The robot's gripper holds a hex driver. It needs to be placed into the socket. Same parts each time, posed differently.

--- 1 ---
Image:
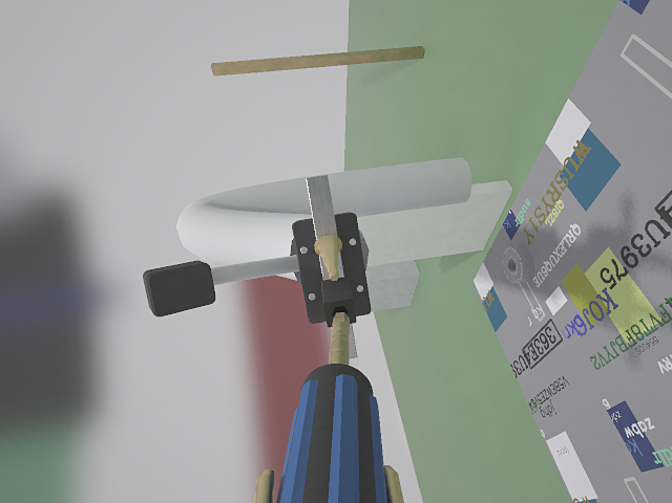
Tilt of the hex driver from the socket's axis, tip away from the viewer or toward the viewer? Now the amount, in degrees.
3 deg away
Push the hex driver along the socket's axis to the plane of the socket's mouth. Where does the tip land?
(340, 313)
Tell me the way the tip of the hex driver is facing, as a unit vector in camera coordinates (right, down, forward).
[0.04, -0.32, 0.95]

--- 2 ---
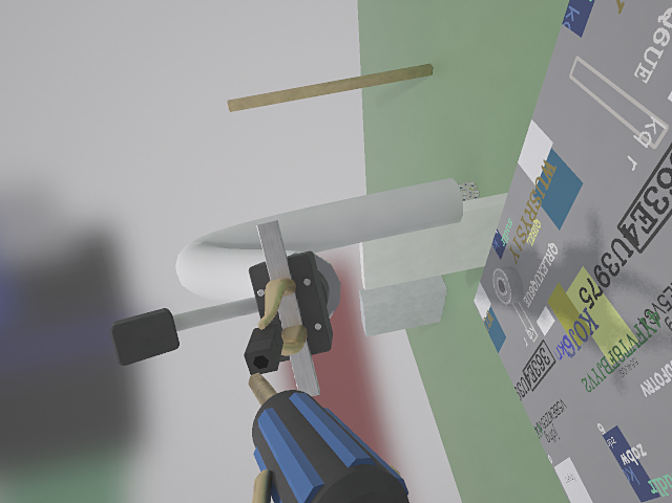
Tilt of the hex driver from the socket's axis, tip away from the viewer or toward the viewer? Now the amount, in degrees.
23 deg away
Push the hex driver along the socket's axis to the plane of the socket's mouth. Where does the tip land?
(262, 360)
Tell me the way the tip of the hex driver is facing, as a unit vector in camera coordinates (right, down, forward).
[-0.38, 0.01, 0.92]

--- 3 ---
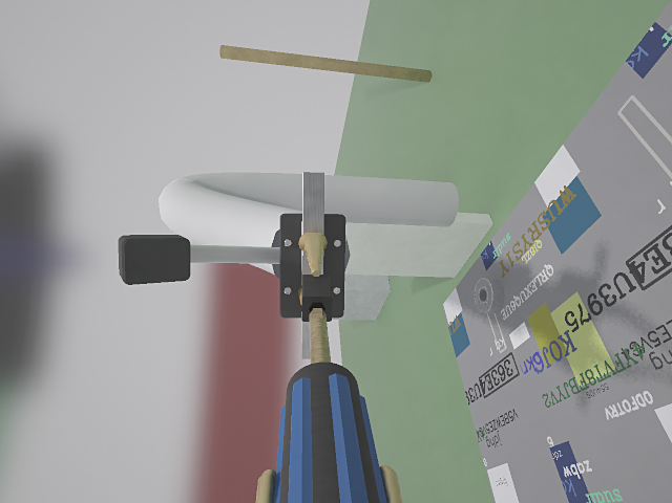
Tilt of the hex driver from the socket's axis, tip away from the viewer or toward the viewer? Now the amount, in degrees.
0 deg
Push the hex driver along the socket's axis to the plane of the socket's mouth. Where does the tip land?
(317, 309)
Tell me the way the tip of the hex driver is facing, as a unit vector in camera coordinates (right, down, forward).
[-0.07, -0.34, 0.94]

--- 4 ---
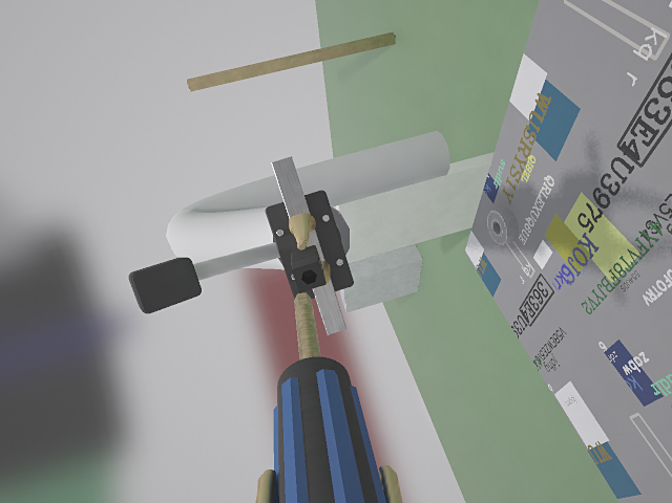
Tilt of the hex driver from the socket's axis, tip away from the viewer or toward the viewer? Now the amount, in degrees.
6 deg toward
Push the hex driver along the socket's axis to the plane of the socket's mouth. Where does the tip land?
(301, 281)
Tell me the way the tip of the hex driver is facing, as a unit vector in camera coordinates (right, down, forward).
[-0.14, -0.43, 0.89]

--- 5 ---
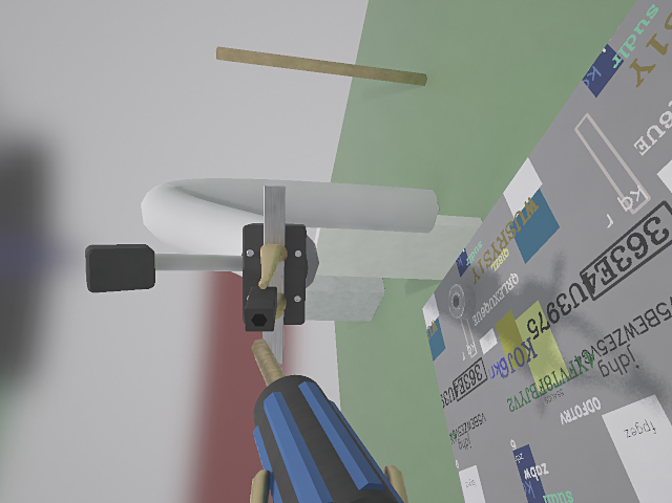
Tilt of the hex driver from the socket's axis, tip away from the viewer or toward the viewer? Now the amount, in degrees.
13 deg away
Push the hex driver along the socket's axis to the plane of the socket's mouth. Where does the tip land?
(263, 322)
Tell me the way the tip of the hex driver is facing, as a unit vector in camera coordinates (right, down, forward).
[-0.36, -0.18, 0.92]

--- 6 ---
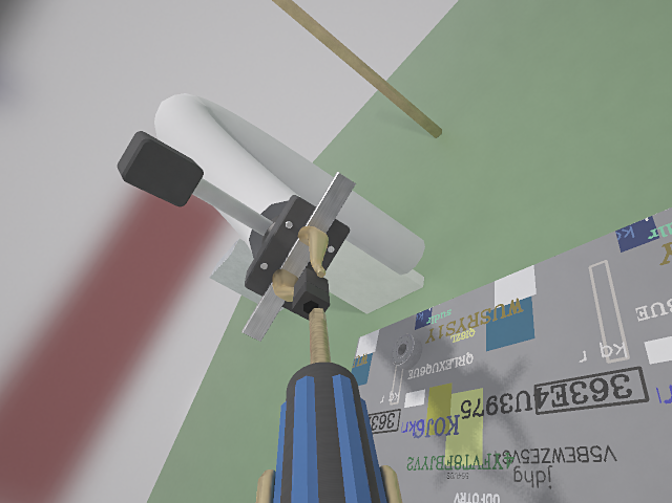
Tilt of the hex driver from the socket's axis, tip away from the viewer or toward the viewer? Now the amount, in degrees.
2 deg away
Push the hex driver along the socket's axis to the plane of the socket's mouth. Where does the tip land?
(317, 304)
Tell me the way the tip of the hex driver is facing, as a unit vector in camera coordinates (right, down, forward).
[-0.07, -0.34, 0.94]

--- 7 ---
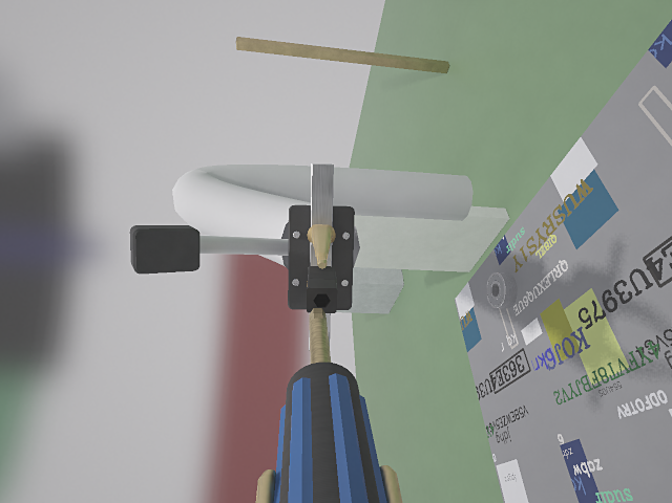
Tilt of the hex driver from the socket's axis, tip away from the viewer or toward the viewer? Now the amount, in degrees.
1 deg away
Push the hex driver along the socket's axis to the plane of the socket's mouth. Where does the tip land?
(317, 307)
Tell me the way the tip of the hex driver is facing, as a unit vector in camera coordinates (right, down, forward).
[-0.07, -0.34, 0.94]

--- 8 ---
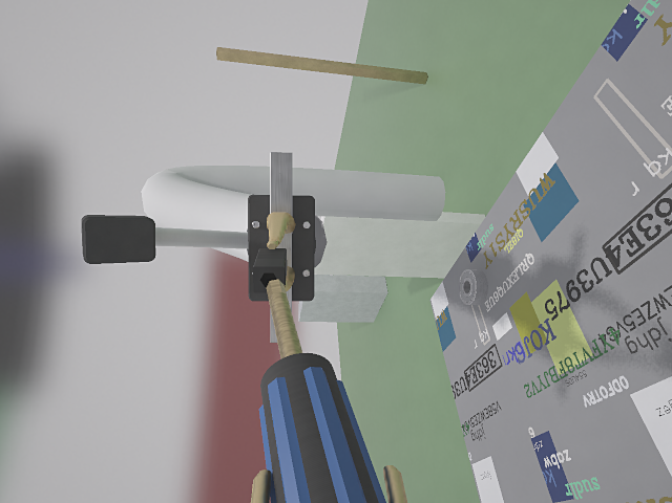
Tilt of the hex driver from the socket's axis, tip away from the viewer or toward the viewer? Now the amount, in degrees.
9 deg toward
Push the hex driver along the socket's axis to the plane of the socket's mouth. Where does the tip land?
(276, 276)
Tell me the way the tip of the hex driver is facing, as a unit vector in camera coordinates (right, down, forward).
[-0.26, -0.50, 0.82]
